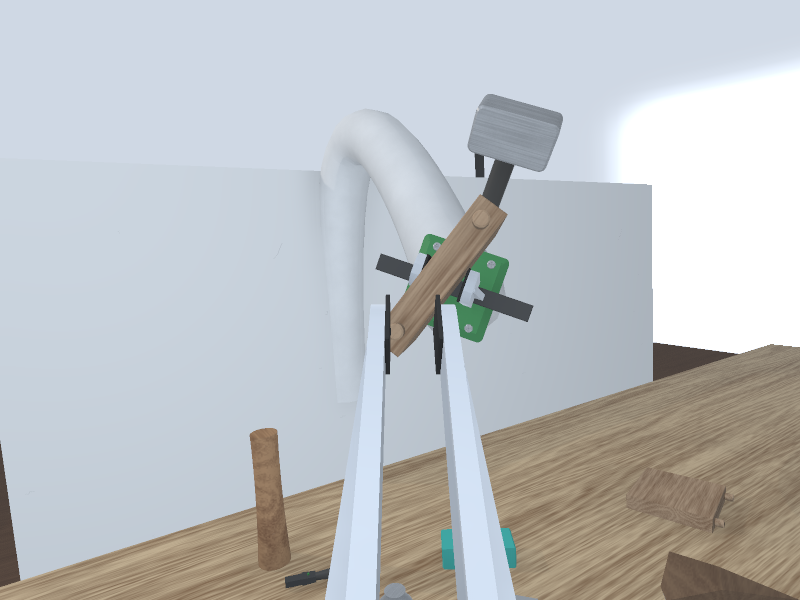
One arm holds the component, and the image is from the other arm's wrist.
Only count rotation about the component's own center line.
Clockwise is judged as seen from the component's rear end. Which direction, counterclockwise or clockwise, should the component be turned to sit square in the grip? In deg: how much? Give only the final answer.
Clockwise, 18°
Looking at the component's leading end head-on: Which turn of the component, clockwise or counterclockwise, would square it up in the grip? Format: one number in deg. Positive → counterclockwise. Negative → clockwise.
18
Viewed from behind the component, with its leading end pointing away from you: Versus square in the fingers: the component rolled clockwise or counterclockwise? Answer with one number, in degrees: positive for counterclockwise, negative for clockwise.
18
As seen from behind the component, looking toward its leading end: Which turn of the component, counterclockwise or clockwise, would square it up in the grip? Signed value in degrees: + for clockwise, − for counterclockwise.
18
